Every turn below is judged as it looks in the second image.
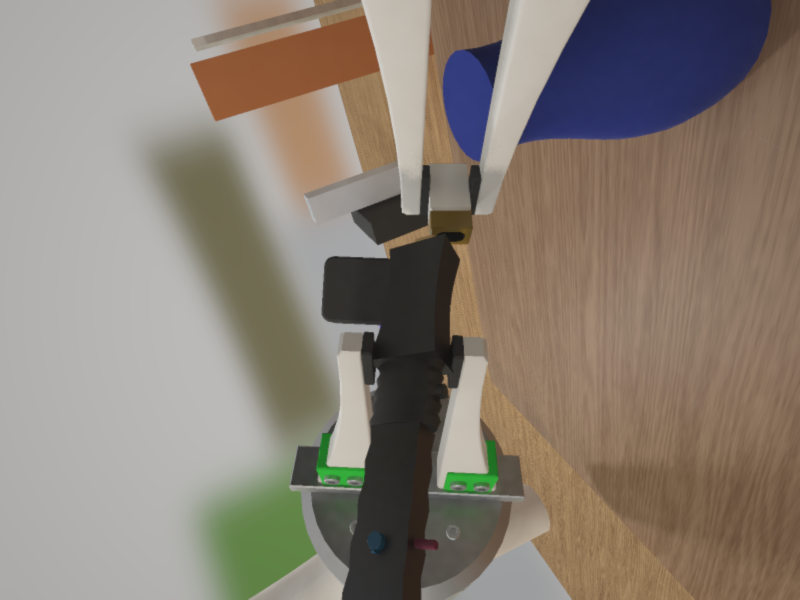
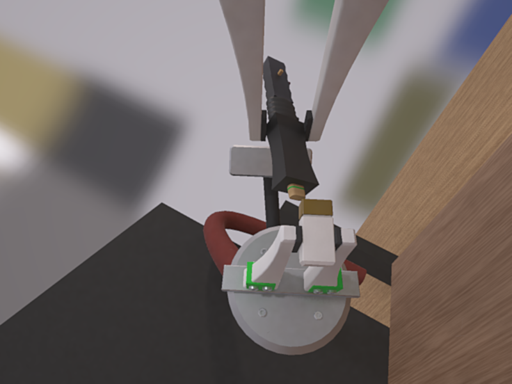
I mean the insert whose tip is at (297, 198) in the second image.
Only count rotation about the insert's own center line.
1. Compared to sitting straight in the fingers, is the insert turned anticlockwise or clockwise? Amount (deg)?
Clockwise, 28.0°
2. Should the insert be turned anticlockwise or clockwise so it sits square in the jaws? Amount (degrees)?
Anticlockwise, 28.0°
